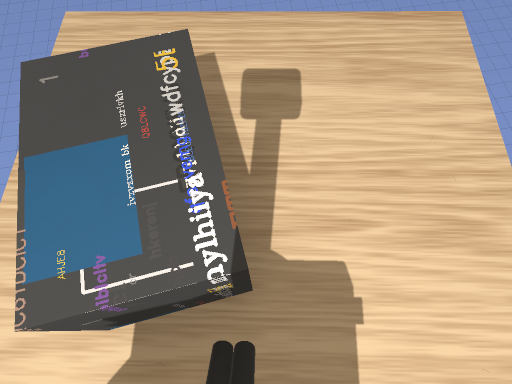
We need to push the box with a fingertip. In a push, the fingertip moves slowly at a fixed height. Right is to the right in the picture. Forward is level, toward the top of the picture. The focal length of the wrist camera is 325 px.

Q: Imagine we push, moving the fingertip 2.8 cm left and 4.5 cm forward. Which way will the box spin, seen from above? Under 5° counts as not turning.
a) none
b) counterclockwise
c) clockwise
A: a

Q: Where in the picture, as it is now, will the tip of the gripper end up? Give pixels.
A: [170, 234]

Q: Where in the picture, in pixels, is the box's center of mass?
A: [146, 186]

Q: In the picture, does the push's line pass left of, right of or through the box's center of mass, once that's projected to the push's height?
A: Through it
